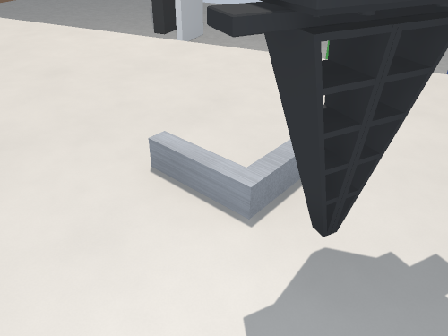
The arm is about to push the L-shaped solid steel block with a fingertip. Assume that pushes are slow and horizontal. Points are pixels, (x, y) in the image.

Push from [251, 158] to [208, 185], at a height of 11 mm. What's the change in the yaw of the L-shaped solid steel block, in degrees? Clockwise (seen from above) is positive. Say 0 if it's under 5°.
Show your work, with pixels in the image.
In the image, it goes mostly left.
The center of mass is at [237, 169].
The push's line passes through the center of mass.
Pushing left, through the center of mass, slides it with almost no turn.
Answer: 0
